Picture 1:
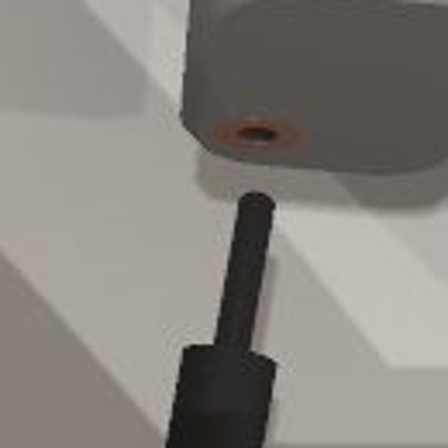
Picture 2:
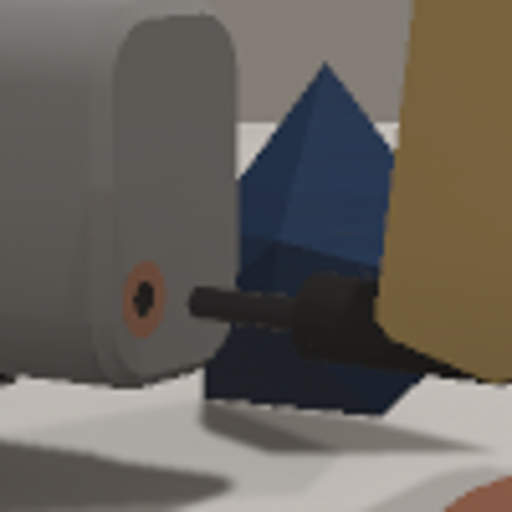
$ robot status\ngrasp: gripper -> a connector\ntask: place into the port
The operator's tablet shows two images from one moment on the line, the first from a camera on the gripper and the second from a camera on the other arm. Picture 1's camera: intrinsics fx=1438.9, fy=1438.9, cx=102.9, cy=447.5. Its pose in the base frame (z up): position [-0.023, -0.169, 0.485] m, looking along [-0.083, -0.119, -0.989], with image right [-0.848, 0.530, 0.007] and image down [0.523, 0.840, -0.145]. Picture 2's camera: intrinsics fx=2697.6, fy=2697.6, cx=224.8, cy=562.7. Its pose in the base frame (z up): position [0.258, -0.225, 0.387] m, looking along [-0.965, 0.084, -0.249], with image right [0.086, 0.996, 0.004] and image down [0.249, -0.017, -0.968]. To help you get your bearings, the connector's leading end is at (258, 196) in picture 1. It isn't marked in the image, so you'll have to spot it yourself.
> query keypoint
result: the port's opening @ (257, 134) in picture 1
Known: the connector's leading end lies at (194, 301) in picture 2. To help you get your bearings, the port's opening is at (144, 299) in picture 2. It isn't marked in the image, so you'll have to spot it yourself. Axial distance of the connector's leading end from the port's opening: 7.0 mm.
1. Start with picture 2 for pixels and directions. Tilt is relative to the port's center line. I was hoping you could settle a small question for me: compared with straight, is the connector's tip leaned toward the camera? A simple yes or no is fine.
No
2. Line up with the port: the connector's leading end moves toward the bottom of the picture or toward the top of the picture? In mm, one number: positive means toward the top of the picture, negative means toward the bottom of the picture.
-0.3
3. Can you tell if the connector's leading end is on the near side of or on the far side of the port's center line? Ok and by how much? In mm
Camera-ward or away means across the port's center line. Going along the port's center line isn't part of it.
0.5 mm to the far side
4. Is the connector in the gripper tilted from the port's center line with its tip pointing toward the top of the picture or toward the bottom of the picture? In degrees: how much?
1° up
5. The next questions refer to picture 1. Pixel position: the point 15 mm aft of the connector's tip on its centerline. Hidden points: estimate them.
(234, 330)
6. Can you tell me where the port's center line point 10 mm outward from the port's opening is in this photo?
(250, 223)
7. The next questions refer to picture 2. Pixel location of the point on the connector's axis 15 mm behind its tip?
(295, 314)
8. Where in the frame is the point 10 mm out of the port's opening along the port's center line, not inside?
(213, 306)
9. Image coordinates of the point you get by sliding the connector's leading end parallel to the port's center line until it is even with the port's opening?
(146, 296)
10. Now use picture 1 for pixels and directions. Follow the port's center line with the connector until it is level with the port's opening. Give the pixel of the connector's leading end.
(263, 134)
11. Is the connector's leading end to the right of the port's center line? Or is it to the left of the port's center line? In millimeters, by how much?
0.6 mm right
